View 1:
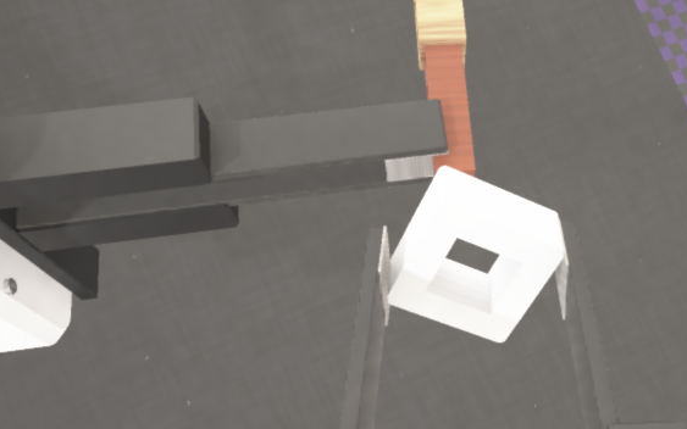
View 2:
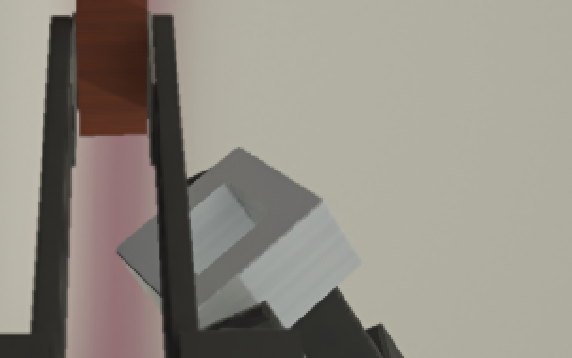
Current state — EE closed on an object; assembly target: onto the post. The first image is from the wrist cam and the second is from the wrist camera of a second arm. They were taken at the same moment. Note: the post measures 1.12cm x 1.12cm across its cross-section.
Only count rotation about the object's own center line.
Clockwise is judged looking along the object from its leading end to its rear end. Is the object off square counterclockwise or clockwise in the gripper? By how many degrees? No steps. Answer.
Counterclockwise, 28°
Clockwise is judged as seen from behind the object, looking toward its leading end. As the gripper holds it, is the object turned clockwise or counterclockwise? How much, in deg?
Clockwise, 28°
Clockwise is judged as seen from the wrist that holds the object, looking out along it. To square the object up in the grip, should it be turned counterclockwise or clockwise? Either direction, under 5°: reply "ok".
Counterclockwise
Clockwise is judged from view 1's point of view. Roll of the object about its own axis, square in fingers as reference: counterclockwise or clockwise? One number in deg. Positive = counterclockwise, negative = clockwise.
-28
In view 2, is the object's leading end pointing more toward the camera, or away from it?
Toward
